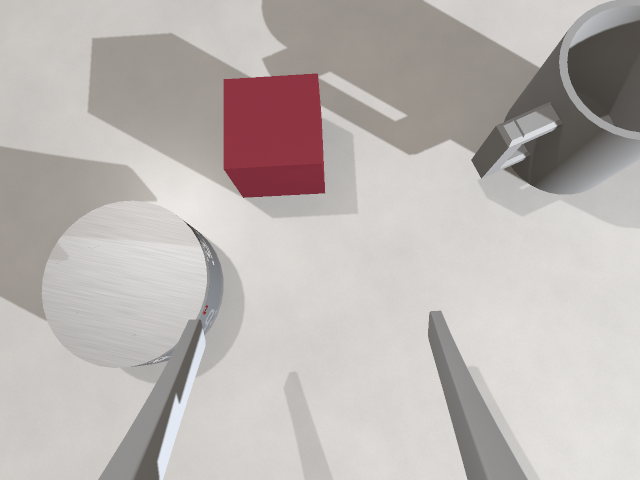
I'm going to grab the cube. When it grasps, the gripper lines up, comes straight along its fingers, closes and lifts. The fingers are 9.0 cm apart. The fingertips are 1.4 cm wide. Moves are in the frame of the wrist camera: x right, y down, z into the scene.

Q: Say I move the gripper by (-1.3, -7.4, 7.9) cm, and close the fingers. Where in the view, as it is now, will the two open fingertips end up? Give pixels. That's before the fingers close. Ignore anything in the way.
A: (214, 173) and (373, 166)

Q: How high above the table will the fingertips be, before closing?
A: 1.7 cm

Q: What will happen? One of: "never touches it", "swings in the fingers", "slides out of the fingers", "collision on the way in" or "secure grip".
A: secure grip
